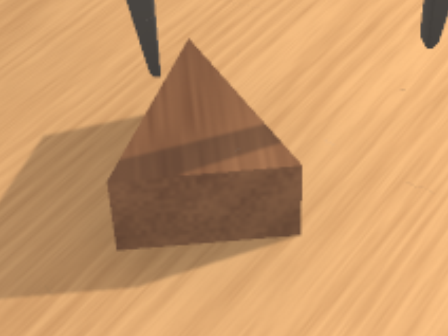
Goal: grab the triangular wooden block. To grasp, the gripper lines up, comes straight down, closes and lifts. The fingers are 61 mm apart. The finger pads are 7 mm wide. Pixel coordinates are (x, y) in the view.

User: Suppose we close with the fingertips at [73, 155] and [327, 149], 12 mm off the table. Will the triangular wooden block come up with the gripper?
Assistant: Yes
